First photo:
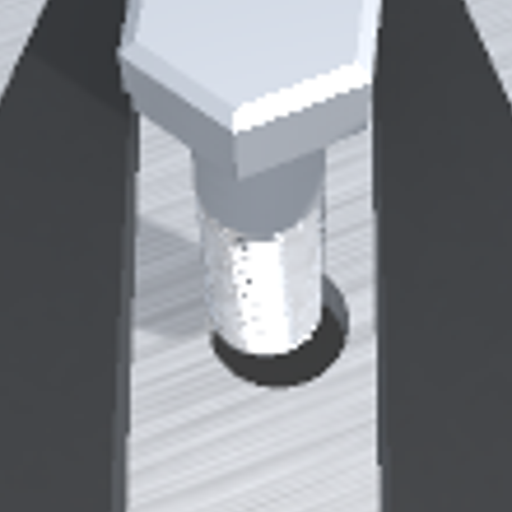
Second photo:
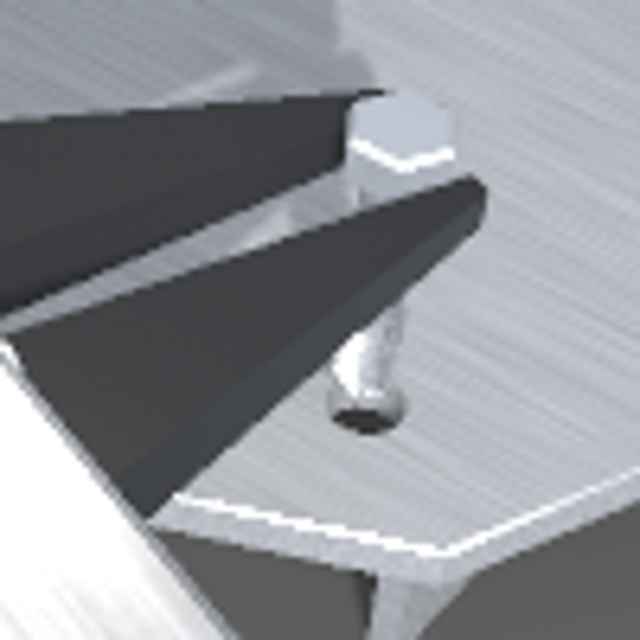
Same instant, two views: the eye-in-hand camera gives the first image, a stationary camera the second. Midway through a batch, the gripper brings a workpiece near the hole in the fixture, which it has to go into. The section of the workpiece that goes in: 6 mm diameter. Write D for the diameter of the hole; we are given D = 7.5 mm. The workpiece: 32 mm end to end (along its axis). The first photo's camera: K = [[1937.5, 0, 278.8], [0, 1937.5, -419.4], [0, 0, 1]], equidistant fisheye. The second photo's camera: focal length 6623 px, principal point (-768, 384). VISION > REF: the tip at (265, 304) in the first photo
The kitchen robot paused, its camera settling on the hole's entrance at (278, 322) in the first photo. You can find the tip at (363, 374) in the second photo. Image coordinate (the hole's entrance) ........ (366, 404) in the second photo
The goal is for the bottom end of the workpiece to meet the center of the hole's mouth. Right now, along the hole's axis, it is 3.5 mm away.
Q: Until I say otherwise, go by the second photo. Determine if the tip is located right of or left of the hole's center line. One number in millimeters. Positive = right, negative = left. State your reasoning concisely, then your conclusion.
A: Tip at (363, 374), hole at (366, 404)
Gap along the axis ≈ 3.5 mm
Pushed straight in, it lands at (359, 401)
Its miss has a component of 7.4 px left
Scale that way ≈ 11.05 px/mm
Offset = 7.4 / 11.05 = 0.7 mm
Answer: -0.7
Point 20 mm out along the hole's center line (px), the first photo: (277, 166)
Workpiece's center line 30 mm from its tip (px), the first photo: (253, 19)
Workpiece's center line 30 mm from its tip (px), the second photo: (401, 138)
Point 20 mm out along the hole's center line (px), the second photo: (390, 252)
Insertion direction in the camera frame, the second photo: [0.01, 0.68, 0.73]
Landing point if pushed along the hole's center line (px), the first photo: (265, 328)
